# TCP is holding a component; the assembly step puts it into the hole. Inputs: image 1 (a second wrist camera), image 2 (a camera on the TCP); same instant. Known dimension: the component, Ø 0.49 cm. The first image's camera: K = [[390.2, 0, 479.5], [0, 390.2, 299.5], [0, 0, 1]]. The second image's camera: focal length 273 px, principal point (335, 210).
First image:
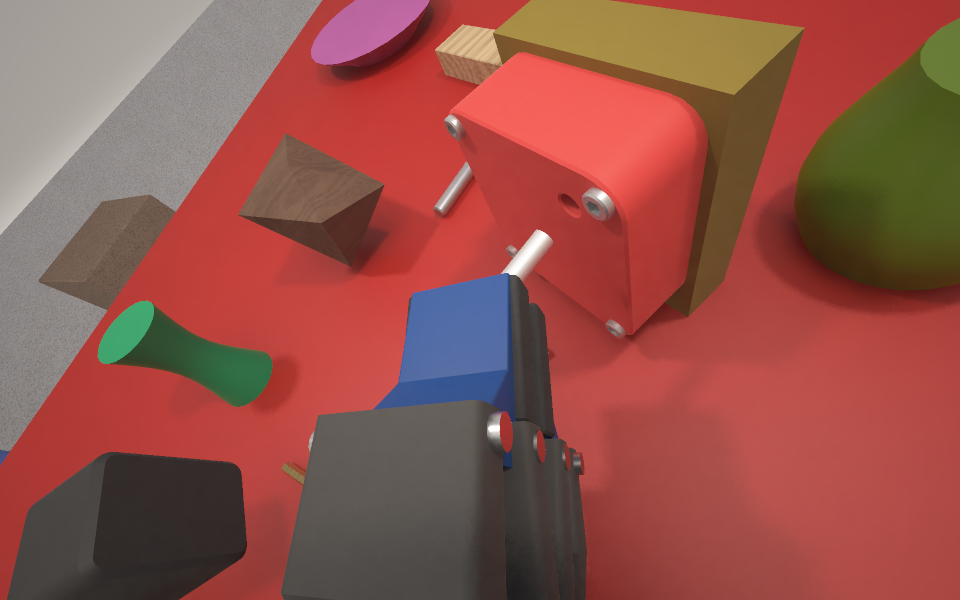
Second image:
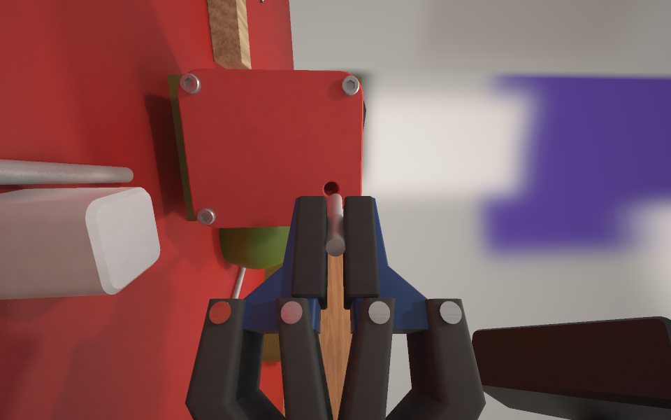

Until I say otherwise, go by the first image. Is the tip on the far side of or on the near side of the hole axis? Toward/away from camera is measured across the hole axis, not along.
Near side
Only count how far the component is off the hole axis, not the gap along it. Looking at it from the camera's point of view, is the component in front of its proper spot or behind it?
front
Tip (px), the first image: (544, 237)
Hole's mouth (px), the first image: (569, 205)
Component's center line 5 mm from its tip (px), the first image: (530, 255)
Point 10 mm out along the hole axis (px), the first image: (537, 235)
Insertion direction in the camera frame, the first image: [0.73, -0.68, 0.10]
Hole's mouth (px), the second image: (331, 189)
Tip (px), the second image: (335, 199)
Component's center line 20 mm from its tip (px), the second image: (335, 219)
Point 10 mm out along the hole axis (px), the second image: (332, 193)
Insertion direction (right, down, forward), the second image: [-0.08, -0.24, 0.97]
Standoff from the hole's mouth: 9.8 mm
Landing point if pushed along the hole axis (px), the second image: (333, 194)
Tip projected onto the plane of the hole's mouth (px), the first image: (576, 207)
